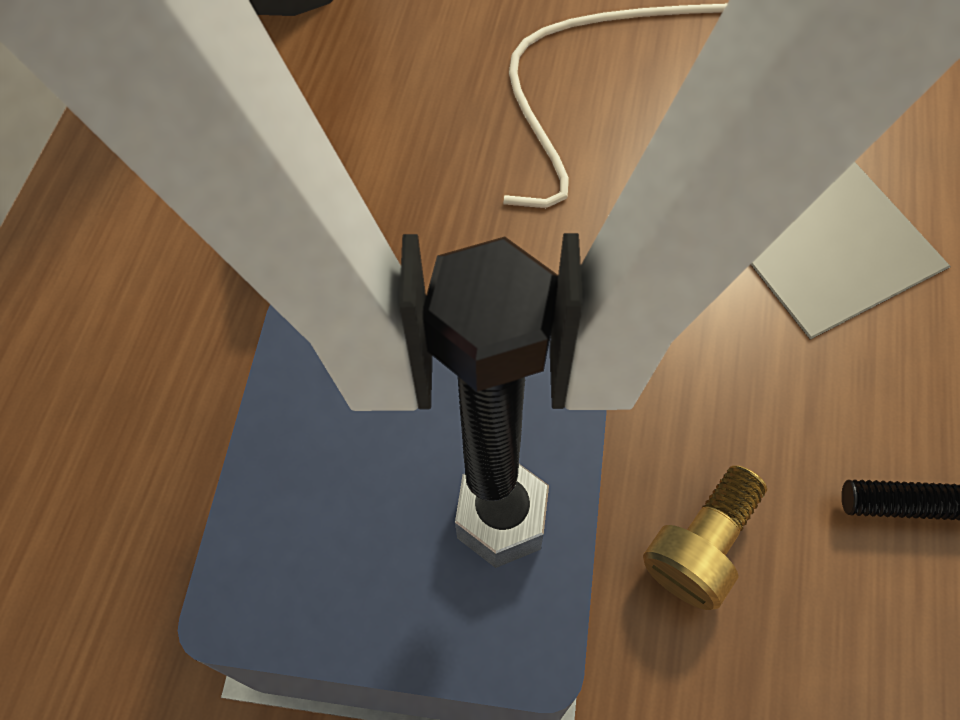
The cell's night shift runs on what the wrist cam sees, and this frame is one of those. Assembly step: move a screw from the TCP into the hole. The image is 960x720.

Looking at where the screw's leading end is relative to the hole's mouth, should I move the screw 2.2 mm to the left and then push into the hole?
Not yet. That move goes the wrong way. Shift the screw 2.2 mm to the right. Then slide it straight in.
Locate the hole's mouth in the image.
(502, 503)
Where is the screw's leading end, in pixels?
(491, 477)
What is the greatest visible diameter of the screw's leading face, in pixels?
51 px
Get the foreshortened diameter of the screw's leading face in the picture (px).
48 px
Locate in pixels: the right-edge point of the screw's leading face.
(517, 477)
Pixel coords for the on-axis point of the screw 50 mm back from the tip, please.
(491, 356)
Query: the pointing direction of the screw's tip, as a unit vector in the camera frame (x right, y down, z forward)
[0.01, 0.45, 0.89]
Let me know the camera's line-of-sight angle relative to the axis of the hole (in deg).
17.7°
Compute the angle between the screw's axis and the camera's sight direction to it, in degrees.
19.4°
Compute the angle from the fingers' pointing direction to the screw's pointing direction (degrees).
0.0°
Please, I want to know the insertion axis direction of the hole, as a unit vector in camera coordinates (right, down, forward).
[0.01, 0.45, 0.89]
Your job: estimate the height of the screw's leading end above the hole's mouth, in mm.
16.8 mm
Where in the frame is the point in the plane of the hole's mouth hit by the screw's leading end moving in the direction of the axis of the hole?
(491, 504)
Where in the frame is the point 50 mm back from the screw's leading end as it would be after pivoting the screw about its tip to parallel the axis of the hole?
(491, 356)
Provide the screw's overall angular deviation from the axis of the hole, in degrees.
0.0°
